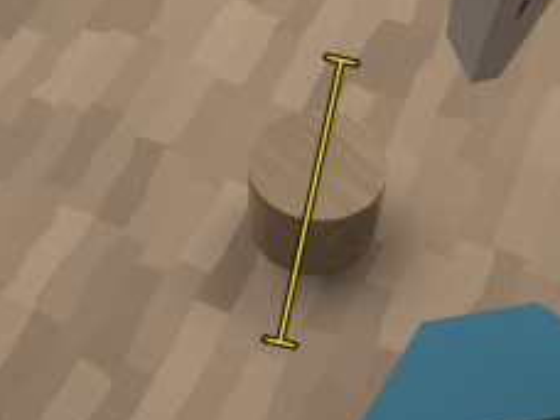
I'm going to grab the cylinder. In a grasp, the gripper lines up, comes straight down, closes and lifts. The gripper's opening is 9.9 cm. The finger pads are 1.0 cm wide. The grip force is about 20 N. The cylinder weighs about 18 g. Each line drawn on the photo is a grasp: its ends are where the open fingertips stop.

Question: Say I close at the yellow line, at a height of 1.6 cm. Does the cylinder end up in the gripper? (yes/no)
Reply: yes
